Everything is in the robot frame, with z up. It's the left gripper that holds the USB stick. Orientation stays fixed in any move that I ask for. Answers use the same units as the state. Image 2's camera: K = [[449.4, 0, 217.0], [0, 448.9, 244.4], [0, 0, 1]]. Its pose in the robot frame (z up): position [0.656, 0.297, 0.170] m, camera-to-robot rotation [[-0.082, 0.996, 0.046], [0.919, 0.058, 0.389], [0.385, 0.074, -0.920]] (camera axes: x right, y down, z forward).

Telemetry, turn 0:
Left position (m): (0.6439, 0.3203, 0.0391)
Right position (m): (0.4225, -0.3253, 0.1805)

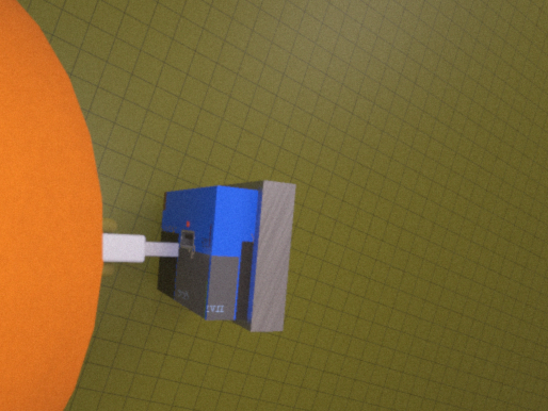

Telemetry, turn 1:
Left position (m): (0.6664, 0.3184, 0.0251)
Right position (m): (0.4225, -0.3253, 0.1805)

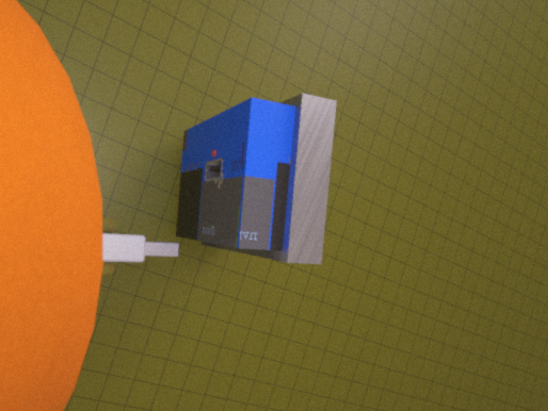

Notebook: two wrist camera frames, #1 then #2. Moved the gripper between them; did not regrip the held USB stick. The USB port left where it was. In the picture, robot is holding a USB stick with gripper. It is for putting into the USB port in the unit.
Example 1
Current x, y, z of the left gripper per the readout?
(0.6664, 0.3184, 0.0251)
